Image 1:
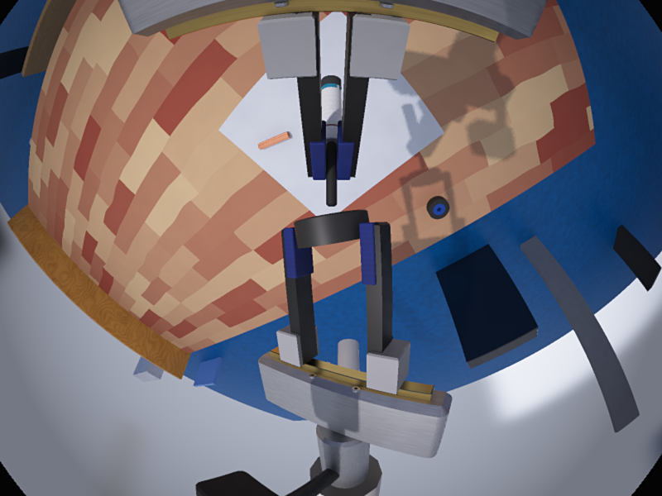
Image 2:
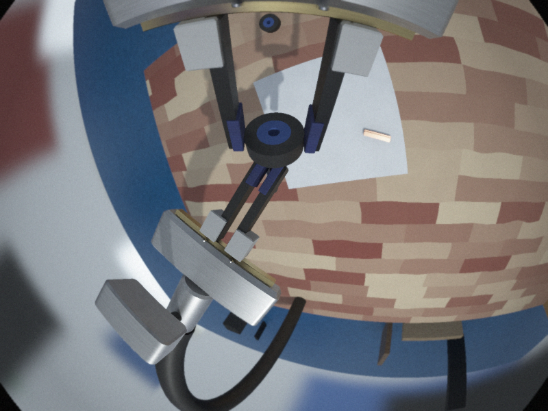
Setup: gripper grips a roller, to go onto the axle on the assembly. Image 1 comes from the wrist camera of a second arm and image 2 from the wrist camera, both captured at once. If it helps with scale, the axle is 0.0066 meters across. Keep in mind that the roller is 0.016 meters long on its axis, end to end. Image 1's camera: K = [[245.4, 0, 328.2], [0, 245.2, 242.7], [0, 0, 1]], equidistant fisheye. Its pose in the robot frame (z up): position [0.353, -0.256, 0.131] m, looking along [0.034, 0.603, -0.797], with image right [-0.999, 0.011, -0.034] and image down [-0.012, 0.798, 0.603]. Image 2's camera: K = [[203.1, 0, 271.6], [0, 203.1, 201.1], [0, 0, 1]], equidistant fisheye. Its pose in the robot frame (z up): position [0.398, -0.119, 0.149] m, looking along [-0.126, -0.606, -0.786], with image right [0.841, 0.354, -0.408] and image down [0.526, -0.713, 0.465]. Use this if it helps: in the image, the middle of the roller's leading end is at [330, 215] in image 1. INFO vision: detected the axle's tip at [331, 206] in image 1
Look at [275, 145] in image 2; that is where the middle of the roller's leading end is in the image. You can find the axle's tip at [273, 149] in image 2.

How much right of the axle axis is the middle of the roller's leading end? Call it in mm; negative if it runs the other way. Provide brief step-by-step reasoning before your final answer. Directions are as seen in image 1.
Leading end at [330, 215], axle at [331, 206]
Gap along the axis ≈ 5.9 mm
Pushed straight on, it lands at [330, 206]
Its miss has a component of 1.2 px left
Scale that way ≈ 1.67 px/mm
Offset = 1.2 / 1.67 = 0.7 mm
Answer: -0.7

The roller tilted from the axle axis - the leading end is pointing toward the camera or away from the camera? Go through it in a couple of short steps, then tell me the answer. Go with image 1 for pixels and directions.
If it were straight, the roller would be seen about 82° from end-on
It's seen about 86° from end-on
Its rear end leans 86 - 82 = 4° away from the camera, so its leading end points toward the camera
Answer: Toward

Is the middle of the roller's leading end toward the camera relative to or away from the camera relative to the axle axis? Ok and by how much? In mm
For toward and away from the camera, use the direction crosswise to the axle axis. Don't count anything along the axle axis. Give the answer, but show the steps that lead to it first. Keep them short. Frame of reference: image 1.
Image 1: leading end at [330, 215], axle at [331, 206]
Image 2: leading end at [275, 145], axle at [273, 149]
Let g be the gap along the axis, d the offset away from image 1's camera, and s the offset to the right in image 1
s ≈ -0.7 mm
In image 1 it looks 6.0 mm out along the axis: 0.98 g + 0.17 d = 6.0
In image 2 it looks 3.5 mm out along the axis: 0.51 g + 0.73 d + 0.45 s = 3.5
Solving: g = 5.9 mm, d = 1.1 mm
Answer: Away, 1.1 mm
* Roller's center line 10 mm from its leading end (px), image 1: [333, 232]
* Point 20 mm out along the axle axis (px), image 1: [331, 239]
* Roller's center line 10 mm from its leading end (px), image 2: [274, 137]
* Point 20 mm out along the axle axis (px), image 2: [274, 136]
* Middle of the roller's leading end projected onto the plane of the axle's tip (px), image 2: [275, 149]
